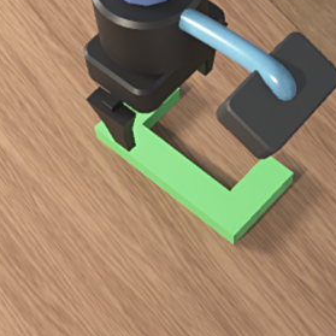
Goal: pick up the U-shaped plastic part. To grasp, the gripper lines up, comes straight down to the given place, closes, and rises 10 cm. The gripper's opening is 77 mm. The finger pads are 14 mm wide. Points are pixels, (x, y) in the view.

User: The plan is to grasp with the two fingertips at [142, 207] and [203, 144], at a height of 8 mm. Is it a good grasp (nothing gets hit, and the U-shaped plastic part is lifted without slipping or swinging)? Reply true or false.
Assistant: true
